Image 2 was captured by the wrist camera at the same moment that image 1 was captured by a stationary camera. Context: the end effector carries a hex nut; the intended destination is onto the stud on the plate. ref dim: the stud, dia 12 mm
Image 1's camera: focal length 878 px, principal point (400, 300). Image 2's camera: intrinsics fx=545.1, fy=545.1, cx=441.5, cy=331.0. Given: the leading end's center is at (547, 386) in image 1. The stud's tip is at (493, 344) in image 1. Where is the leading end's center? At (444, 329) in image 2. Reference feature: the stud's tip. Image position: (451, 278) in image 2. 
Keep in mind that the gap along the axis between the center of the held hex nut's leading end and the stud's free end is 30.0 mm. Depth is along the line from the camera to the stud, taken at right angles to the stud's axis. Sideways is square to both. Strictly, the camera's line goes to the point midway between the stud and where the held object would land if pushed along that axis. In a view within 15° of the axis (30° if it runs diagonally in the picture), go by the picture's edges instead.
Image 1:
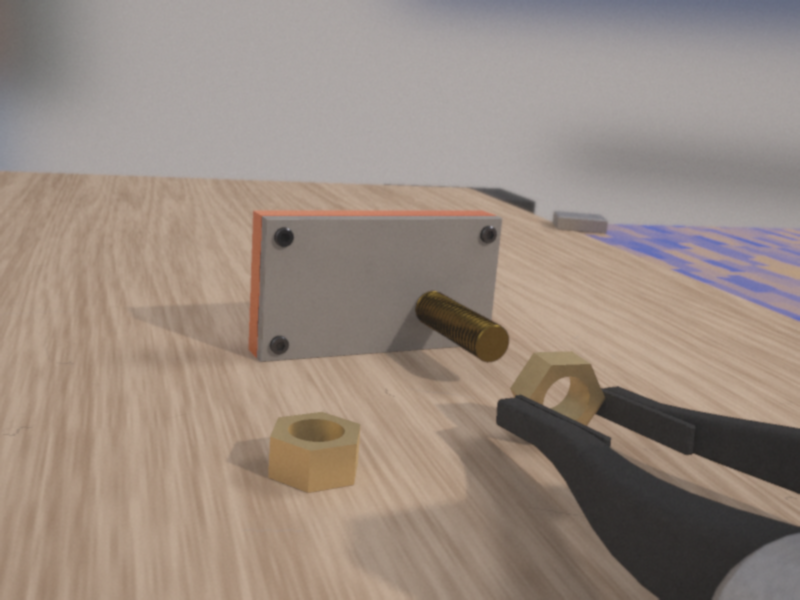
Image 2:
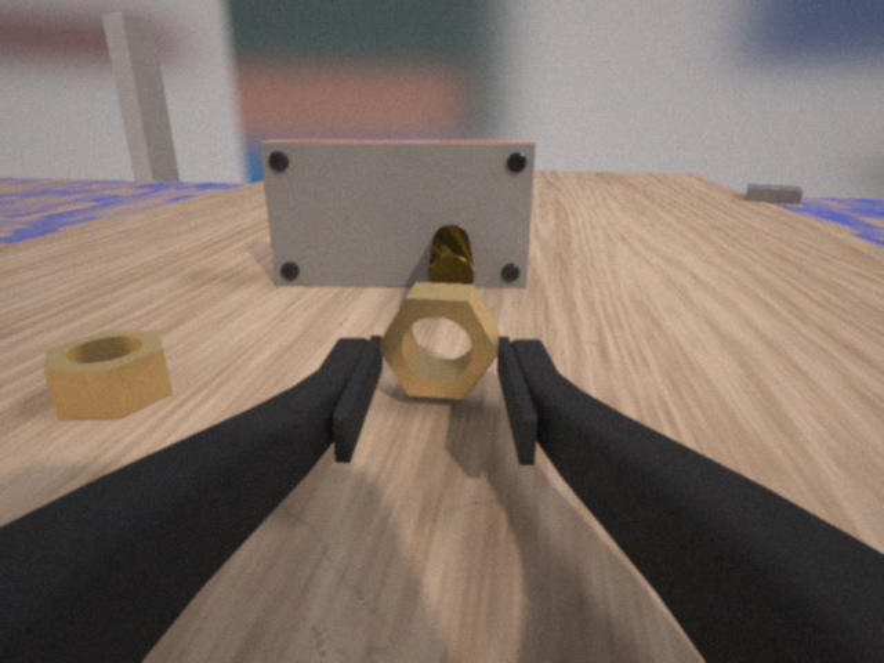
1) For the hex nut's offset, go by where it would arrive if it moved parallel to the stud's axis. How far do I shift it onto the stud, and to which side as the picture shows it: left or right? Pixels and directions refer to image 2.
1 mm to the right
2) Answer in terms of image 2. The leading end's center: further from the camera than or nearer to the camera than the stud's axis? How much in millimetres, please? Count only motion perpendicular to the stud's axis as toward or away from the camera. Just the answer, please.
further, 2 mm
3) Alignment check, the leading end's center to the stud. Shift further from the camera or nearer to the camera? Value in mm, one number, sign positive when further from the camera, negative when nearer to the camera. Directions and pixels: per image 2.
-2
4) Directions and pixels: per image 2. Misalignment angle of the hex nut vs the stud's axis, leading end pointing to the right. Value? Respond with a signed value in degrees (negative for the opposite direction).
+7
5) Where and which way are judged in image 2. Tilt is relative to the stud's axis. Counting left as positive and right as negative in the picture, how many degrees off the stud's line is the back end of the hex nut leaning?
7°
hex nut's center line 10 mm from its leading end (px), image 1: (566, 400)
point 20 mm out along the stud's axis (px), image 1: (531, 366)
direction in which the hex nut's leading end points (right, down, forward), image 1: [-0.31, -0.27, 0.91]
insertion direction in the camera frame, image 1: [-0.43, -0.26, 0.87]
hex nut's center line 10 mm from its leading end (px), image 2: (436, 349)
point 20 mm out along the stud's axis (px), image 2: (451, 304)
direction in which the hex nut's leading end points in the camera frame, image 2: [0.15, -0.37, 0.92]
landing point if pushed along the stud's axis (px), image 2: (446, 285)
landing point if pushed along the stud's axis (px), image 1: (488, 350)
